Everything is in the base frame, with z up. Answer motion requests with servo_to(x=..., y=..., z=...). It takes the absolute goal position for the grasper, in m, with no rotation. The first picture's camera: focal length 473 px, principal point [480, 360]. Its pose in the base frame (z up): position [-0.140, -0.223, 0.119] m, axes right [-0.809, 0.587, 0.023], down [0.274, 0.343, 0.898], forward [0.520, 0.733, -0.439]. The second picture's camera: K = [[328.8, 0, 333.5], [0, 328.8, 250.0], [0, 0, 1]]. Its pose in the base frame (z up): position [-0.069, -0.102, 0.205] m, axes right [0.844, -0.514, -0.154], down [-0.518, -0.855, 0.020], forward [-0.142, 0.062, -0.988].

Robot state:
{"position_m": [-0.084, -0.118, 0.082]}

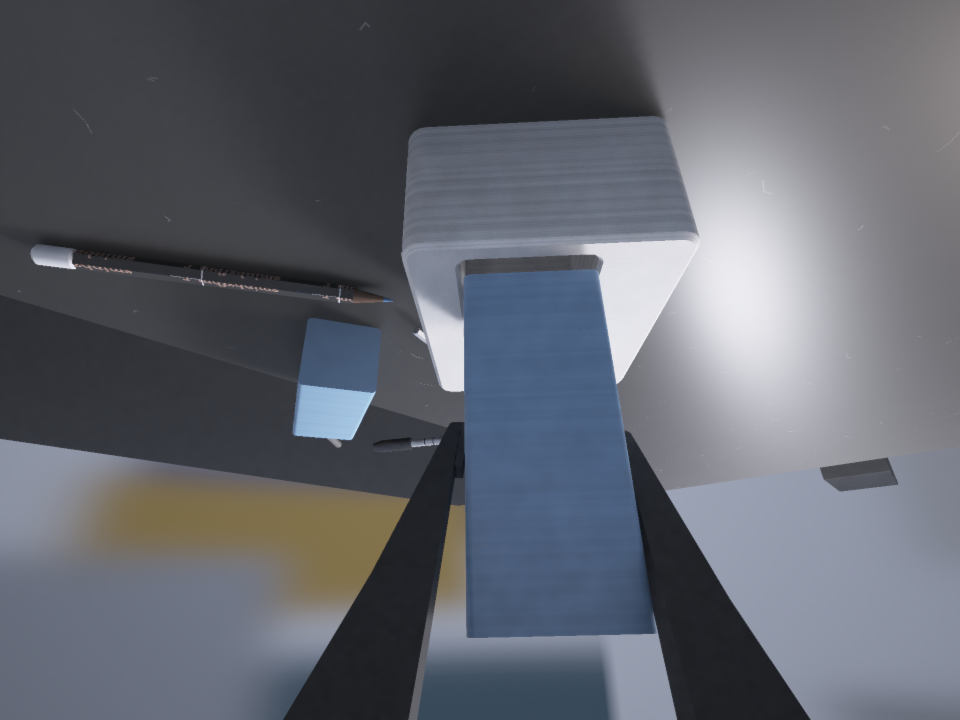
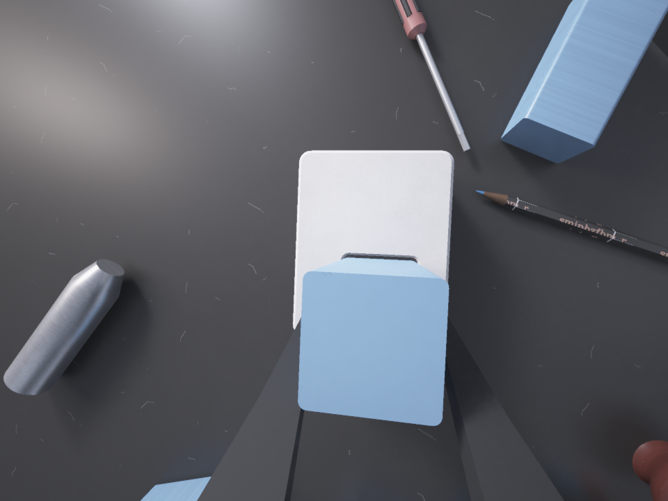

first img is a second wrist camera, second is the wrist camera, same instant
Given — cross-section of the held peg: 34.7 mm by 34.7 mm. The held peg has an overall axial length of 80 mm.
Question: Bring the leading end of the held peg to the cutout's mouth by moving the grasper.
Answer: servo_to(x=-0.084, y=-0.118, z=0.078)
